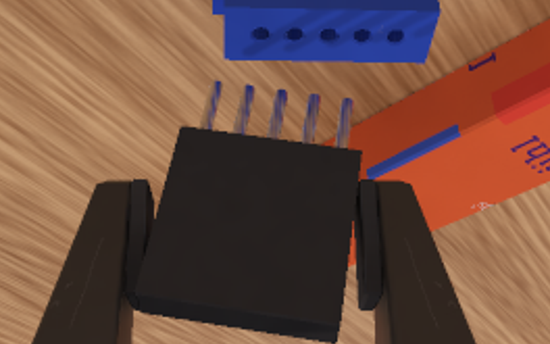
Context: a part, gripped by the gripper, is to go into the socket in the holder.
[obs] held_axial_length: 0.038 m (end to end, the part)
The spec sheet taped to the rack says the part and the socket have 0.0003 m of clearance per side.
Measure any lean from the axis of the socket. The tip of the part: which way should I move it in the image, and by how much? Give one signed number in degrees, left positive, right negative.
10.1°

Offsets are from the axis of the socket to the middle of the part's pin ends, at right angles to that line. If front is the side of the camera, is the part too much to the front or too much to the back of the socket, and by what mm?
Too much to the back, 6.3 mm.

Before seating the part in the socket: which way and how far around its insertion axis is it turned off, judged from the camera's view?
counterclockwise 1.8°

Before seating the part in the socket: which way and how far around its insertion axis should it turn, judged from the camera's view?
clockwise 1.8°
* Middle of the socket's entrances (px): (328, 36)
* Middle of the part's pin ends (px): (281, 93)
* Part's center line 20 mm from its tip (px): (260, 201)
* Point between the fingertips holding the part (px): (253, 189)
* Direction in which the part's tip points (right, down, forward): [0.17, -0.83, 0.54]

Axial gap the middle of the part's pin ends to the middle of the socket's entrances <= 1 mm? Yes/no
No
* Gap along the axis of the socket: 5.2 mm
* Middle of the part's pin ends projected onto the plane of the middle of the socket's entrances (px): (280, 67)
